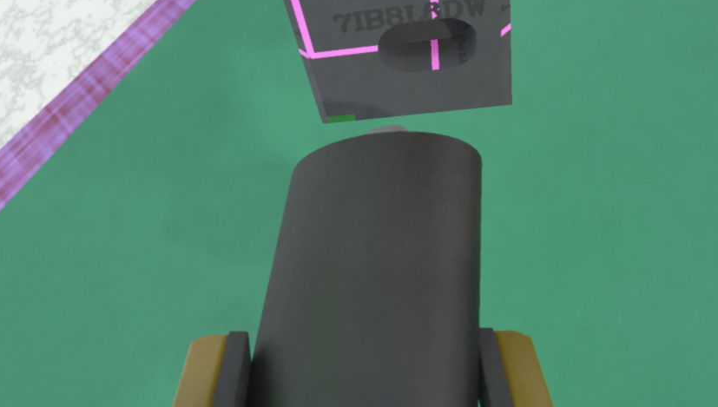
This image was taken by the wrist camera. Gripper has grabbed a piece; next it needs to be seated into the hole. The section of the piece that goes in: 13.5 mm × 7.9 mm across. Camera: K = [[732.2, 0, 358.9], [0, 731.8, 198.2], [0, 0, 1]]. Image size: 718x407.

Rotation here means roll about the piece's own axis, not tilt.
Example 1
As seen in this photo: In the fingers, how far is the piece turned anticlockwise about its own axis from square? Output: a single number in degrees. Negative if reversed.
21
